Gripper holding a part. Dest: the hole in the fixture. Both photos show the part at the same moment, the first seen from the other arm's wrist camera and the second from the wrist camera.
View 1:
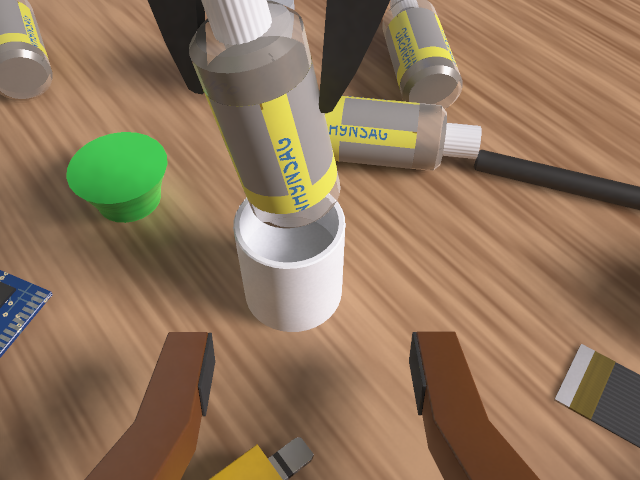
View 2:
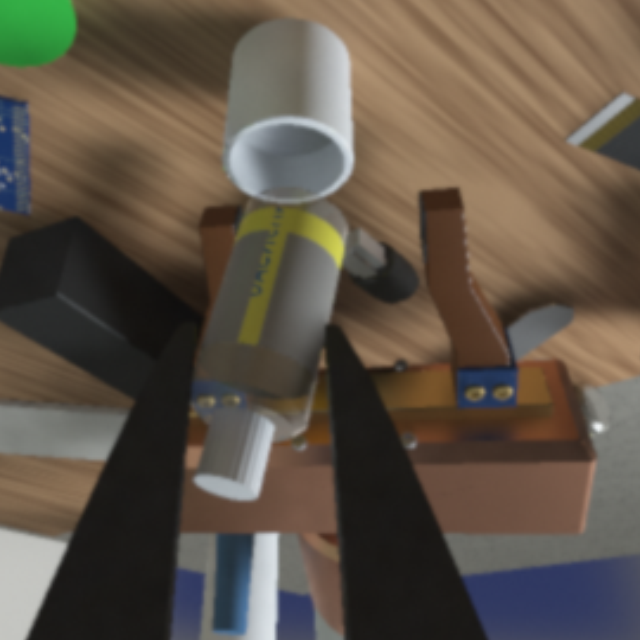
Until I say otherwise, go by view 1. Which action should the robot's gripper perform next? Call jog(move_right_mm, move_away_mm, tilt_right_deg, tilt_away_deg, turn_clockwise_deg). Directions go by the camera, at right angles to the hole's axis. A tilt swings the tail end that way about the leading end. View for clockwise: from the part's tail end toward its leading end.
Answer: jog(-2.2, 2.9, 10, -3, 0)
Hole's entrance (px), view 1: (289, 221)
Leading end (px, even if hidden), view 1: (296, 198)
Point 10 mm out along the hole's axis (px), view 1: (287, 196)
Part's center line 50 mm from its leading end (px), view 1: (238, 13)
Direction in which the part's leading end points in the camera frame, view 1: [0.18, 0.62, 0.76]
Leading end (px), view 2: (297, 214)
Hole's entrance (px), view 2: (286, 164)
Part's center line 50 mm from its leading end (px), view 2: (239, 435)
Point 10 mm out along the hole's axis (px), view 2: (285, 199)
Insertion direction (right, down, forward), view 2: [0.05, -0.80, 0.60]
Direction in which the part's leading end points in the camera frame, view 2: [0.24, -0.77, 0.59]
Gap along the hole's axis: 12.4 mm
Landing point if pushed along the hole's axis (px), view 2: (298, 171)
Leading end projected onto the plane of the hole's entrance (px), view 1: (298, 229)
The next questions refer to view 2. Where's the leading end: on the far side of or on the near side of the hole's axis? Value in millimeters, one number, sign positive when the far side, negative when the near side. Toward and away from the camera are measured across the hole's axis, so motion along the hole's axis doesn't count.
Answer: 2.3
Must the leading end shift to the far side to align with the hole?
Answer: No
